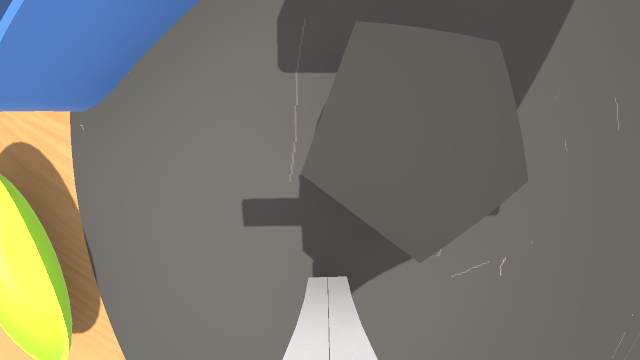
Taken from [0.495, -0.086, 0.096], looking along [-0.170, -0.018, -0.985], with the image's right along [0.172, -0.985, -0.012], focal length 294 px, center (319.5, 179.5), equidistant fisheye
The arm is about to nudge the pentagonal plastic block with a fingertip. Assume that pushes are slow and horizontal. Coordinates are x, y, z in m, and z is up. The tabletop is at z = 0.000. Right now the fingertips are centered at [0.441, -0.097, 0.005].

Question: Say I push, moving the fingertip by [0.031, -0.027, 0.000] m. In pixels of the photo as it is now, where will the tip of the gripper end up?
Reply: [422, 222]

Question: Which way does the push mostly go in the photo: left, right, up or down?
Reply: right

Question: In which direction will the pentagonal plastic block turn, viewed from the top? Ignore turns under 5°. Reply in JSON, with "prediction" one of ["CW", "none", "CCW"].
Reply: {"prediction": "CCW"}

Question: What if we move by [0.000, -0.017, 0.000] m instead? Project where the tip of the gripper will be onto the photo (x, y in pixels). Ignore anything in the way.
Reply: [374, 298]
